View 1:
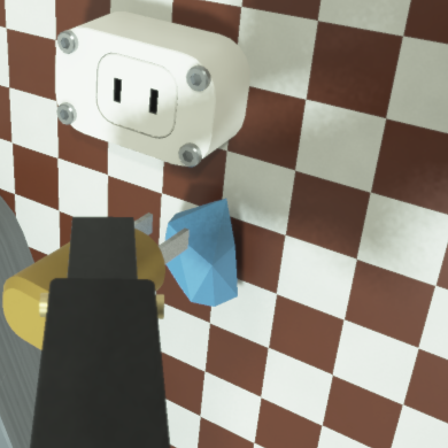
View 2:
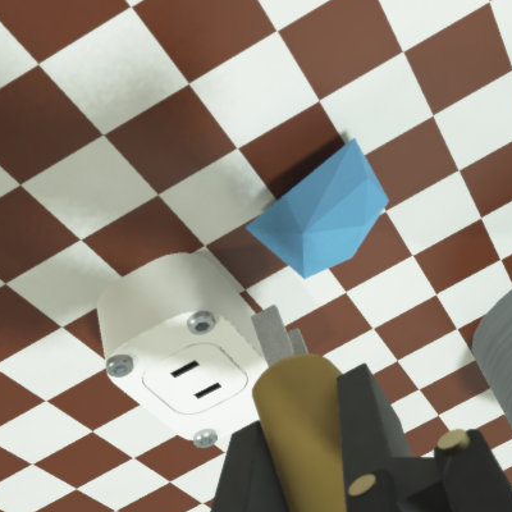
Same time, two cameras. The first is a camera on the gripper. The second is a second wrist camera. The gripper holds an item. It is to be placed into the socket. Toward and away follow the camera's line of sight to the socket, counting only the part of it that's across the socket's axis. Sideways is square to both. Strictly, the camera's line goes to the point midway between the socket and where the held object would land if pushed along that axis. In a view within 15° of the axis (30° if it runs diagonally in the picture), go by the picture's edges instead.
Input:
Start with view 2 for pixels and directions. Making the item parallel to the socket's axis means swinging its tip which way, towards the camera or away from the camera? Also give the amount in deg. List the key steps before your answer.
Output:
If it were straight, the item would be seen about 51° from end-on
It's seen about 56° from end-on
Its back end leans 56 - 51 = 5° away from the camera, so its tip points towards the camera
Final answer: away, 5°

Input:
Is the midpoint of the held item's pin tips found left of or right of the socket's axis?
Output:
right

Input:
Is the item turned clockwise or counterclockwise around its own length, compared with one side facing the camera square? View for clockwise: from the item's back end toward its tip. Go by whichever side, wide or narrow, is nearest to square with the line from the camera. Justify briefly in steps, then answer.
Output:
Across its tip, its midline runs from x=263, y=329 to x=286, y=316
Square to the camera, that would run from x=262, y=327 to x=287, y=317
So it's rolled about 14° counterclockwise
Final answer: counterclockwise

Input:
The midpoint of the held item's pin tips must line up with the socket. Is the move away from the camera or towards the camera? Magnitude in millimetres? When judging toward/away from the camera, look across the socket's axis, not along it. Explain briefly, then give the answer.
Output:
View 2: tip at x=275, y=322, socket at x=196, y=380
View 1: tip at x=168, y=229, socket at x=135, y=95
Let g be the gap along the axis, d the offset away from view 2's camera, and s the offset to the right in view 2
s ≈ 22.5 mm
In view 2 it looks -8.1 mm out along the axis: 0.8 g + 0.59 d - 0.04 s = -8.1
In view 1 it looks 38.2 mm across the axis (down is positive): -0.82 d + 0.57 s = 38.2
Solving: g = 13.8 mm, d = -30.9 mm
Final answer: away, 30.9 mm
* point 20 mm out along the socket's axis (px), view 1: x=95, y=117
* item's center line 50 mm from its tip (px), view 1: x=47, y=309
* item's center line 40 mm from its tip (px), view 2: x=332, y=475
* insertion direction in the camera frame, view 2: [-0.29, -0.69, 0.67]
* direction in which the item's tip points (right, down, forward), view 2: [-0.32, -0.73, 0.60]
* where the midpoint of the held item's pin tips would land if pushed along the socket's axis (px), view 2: x=260, y=281
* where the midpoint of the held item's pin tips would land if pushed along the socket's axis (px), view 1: x=192, y=210
